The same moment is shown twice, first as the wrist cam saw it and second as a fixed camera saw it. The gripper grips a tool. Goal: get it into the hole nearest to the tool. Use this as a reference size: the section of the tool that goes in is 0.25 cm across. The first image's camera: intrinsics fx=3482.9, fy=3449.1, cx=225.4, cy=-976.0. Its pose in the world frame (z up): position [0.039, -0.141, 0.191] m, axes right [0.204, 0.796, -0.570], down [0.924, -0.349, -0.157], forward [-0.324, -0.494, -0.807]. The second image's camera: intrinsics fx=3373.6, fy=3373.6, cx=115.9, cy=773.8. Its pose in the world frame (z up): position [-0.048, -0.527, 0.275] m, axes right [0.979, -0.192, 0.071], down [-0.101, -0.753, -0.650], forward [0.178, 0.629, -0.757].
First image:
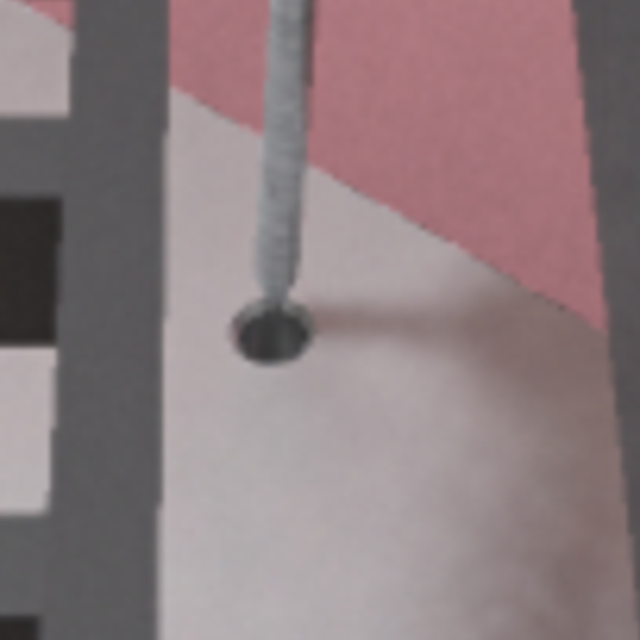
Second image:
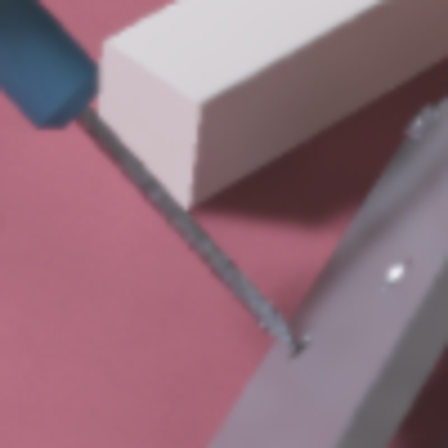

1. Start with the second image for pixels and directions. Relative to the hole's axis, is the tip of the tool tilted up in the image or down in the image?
Down

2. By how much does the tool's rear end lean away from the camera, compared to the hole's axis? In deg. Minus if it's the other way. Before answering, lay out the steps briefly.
If it were straight, the tool would be seen about 79° from end-on
It's seen about 85° from end-on
Its rear end leans 85 - 79 = 6° farther from the camera, so its tip points closer to the camera
Answer: 6

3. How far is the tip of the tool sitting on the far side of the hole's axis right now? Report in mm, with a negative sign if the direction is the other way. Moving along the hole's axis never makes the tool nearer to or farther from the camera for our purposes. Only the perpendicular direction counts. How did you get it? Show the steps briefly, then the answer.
The second image: tip at (296, 348), hole at (303, 344)
The first image: tip at (273, 315), hole at (272, 330)
Let g be the gap along the axis, d the offset away from the second image's camera, and s the offset downward in the second image
s ≈ 0.9 mm
In the second image it looks 0.2 mm out along the axis: 0.98 g + 0.19 d = 0.2
In the first image it looks 0.1 mm across the axis (right is positive): 1.0 d = 0.1
Solving: g = 0.2 mm, d = 0.1 mm
Answer: 0.1
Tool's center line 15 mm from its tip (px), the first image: (285, 130)
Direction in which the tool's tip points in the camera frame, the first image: [-0.04, 0.86, 0.51]
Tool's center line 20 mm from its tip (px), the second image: (174, 214)
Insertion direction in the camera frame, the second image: [0.72, 0.65, 0.23]
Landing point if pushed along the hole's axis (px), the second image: (297, 349)
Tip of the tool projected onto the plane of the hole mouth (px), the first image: (273, 318)

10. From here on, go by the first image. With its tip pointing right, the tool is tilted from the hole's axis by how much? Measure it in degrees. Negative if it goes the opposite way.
-6

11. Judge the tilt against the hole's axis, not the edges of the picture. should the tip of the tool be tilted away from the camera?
no

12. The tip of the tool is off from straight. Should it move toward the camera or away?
toward
